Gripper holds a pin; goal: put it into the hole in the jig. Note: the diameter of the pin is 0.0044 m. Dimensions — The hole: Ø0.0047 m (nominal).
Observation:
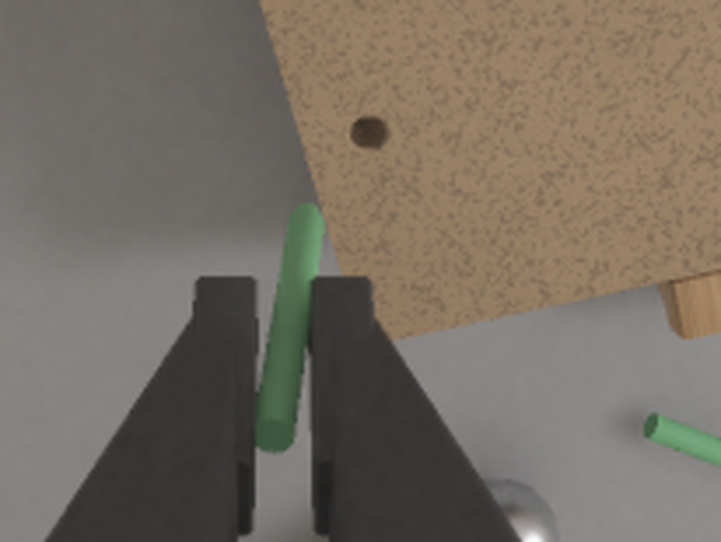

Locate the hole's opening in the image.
(368, 134)

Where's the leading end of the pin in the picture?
(307, 212)

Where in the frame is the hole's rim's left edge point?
(349, 135)

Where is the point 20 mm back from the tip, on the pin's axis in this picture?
(294, 300)

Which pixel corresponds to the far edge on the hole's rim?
(368, 151)

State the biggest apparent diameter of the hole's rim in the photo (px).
37

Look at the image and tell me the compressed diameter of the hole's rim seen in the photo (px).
33

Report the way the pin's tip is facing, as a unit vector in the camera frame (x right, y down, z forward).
[0.09, -0.48, 0.87]

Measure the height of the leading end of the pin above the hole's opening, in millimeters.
7

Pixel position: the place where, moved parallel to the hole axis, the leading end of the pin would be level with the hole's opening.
(307, 184)

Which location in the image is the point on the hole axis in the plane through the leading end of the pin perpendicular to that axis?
(370, 162)

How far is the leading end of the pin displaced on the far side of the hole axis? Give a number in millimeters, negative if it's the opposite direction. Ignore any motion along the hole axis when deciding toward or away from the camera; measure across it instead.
7

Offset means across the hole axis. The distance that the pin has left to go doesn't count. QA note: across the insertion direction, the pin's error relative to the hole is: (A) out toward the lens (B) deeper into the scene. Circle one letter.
B

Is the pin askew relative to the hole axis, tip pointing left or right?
right

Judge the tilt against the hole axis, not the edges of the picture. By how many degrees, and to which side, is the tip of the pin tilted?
5° to the right
